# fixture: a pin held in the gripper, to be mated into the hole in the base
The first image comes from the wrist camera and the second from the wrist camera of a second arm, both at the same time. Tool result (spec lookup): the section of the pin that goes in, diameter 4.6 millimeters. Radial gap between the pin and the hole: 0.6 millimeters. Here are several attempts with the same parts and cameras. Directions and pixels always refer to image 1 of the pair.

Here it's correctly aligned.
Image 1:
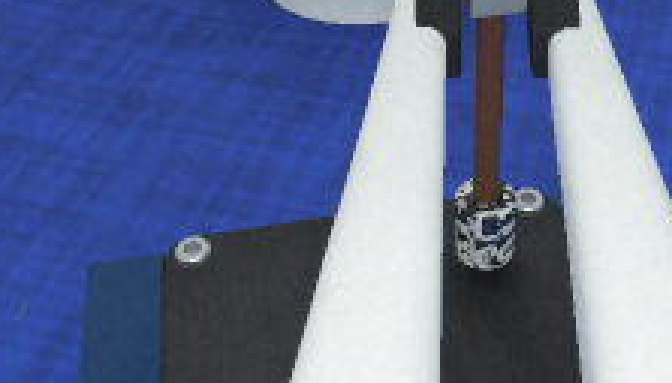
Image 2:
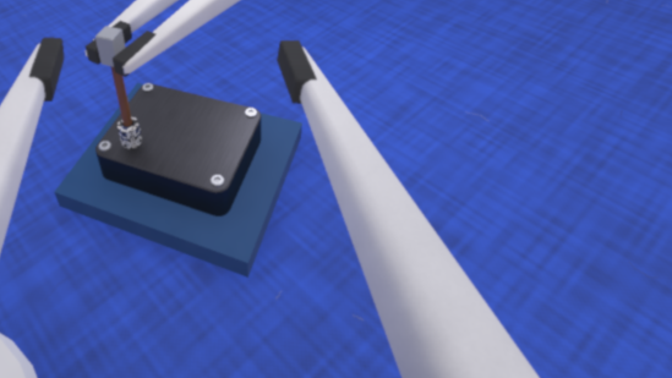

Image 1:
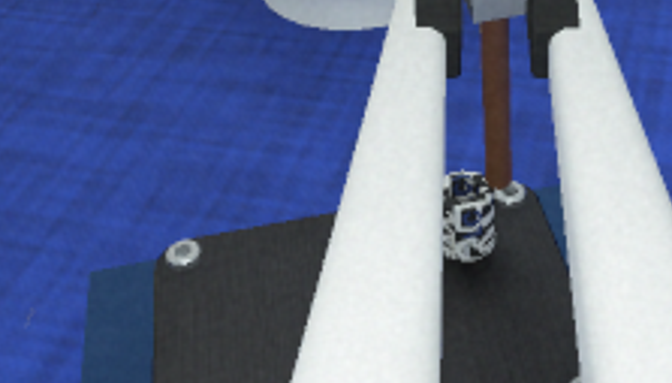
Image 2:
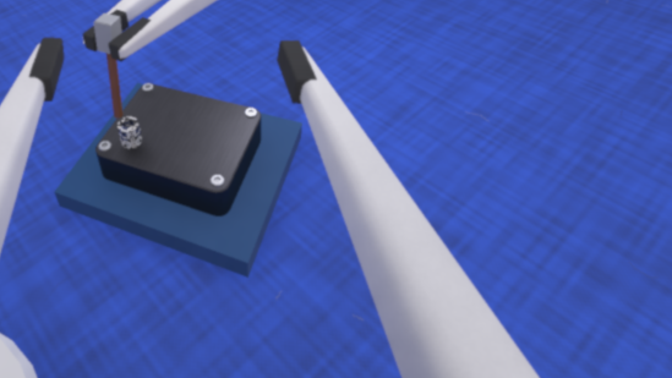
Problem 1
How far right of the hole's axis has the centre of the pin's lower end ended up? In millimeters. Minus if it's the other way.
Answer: +6.3
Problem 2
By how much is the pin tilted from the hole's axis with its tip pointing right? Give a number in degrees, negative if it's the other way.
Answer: 0
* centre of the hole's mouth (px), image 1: (463, 189)
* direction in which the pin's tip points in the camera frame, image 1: [0.03, 0.78, 0.62]

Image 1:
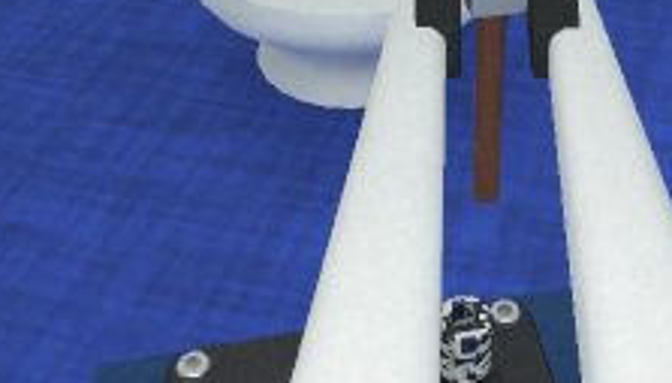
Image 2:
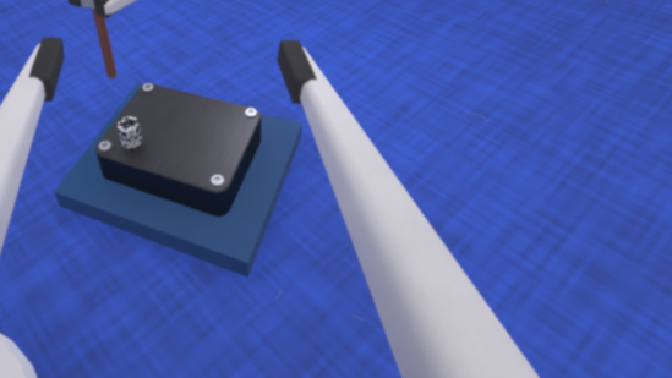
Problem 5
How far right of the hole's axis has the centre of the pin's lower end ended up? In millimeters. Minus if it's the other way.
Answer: +3.3
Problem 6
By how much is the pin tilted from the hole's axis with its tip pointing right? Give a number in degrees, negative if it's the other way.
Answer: 0
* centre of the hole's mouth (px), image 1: (464, 316)
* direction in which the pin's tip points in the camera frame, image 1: [-0.02, 0.84, 0.54]
